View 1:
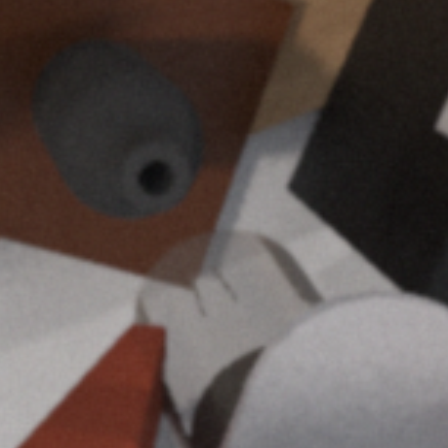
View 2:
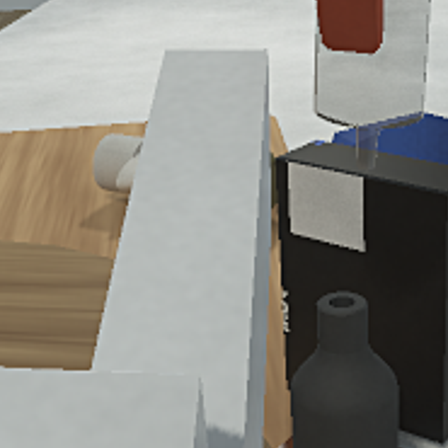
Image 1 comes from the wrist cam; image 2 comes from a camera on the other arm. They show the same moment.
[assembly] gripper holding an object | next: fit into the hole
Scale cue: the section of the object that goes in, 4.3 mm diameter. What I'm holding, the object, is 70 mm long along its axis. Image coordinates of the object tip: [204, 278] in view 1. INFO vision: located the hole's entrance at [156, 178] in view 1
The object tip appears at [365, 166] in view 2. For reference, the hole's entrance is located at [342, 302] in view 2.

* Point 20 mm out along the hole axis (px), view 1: [187, 217]
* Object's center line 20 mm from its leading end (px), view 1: [241, 347]
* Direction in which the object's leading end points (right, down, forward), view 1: [-0.25, -0.39, 0.89]
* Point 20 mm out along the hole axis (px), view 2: [339, 208]
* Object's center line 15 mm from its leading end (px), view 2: [369, 90]
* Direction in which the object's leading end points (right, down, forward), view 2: [-0.03, 0.94, 0.33]
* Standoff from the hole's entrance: 28.5 mm
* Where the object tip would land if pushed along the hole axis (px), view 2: [368, 303]
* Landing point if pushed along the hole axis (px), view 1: [158, 215]
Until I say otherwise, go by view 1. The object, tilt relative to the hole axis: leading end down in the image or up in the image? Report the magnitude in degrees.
4 degrees up
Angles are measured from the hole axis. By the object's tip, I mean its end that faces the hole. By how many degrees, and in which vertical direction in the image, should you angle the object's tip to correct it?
4° down
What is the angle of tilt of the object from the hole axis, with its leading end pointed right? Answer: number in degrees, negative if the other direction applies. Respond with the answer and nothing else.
+1
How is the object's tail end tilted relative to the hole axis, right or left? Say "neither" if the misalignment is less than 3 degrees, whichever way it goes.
neither
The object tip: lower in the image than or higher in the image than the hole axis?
Lower
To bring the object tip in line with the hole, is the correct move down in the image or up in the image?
Up
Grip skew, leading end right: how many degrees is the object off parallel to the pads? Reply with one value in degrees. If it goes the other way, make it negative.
-15
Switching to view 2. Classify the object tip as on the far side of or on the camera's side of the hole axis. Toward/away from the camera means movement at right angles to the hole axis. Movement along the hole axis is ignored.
Camera's side
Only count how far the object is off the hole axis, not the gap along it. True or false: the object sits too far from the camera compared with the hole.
False
